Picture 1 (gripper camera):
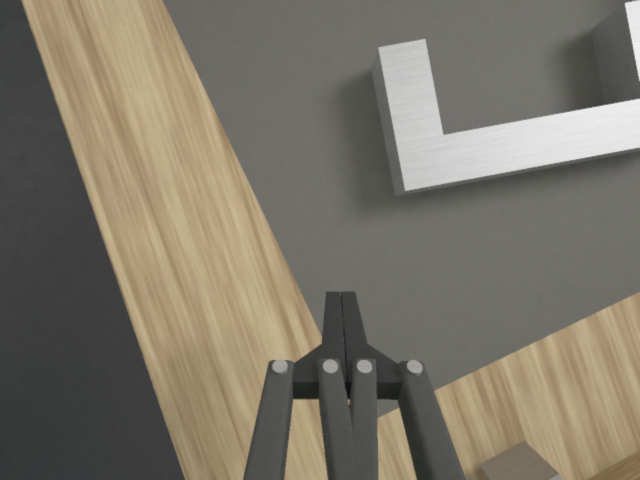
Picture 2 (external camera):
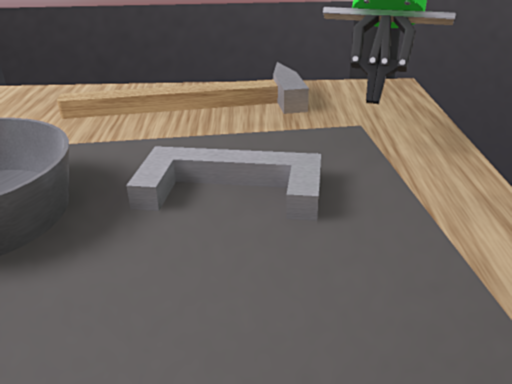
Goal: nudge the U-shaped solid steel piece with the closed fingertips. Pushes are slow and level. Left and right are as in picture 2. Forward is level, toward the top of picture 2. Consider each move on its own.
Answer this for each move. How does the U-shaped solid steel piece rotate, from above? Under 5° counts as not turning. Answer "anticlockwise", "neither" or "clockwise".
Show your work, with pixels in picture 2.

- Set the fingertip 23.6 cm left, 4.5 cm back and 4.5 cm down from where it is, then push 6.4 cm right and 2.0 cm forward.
Center of mass: [231, 174]
Path: [98, 176] to [177, 164]
Looking along the push, its line passes 3.7 cm left of the center of mass.
Pushing on the left turns it clockwise.
Answer: clockwise

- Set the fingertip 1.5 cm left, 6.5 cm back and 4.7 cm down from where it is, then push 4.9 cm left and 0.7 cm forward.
Center of mass: [231, 174]
Path: [364, 184] to [304, 181]
The line of the push goes through the center of mass.
That leaves almost no lever to turn it.
Answer: neither

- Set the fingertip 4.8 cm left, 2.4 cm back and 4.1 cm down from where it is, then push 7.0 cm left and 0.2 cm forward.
Center of mass: [231, 174]
Path: [318, 157] to [239, 157]
Looking along the push, its line passes 2.7 cm right of the center of mass.
The fingertip meets that side 84° from head-on, so it slides along it, and the force ends up near the center of mass.
Answer: neither
